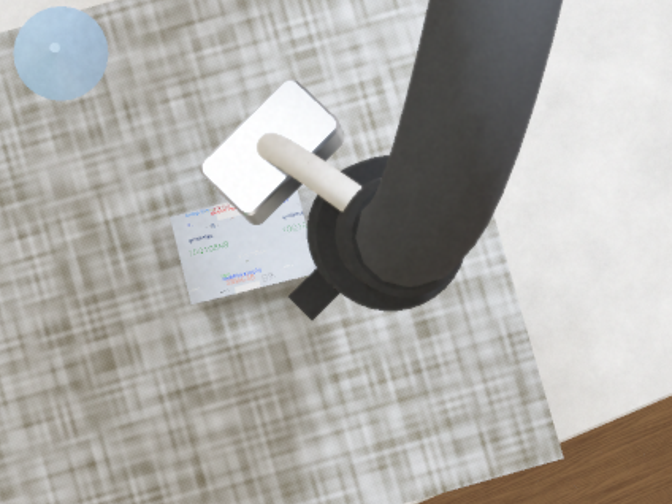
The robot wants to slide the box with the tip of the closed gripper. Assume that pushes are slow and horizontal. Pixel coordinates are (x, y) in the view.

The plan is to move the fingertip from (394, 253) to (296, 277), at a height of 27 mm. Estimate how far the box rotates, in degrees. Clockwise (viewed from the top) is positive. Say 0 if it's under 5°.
17
